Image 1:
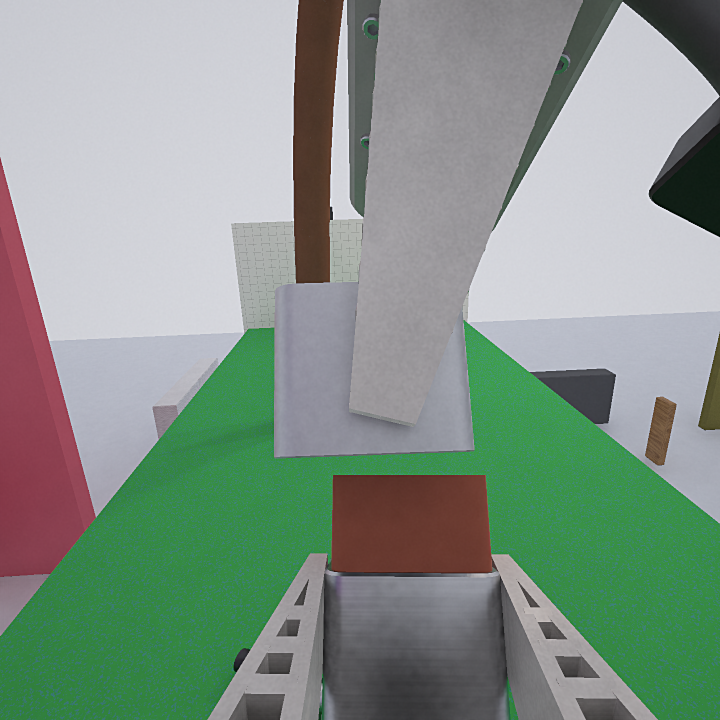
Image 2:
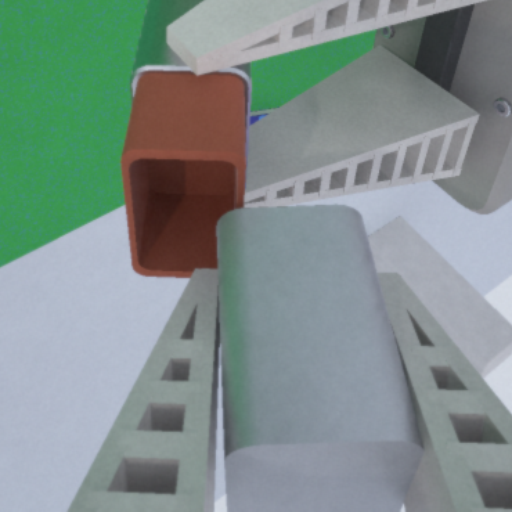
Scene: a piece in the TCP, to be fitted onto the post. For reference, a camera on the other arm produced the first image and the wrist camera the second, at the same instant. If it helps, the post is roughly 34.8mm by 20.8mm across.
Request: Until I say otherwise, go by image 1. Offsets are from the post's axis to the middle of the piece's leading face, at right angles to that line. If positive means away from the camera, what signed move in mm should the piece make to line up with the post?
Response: +19 mm

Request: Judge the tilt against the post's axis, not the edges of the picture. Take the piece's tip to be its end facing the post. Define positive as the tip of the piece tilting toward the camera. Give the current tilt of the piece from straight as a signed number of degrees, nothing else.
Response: -3

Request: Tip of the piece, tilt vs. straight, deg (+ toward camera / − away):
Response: -3°

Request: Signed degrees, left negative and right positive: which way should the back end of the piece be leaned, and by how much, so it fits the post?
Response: +2°

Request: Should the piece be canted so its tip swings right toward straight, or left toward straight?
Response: Left

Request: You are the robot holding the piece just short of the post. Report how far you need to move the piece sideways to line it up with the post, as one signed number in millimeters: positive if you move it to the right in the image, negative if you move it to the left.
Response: +7 mm

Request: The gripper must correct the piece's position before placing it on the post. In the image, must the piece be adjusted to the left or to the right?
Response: To the right
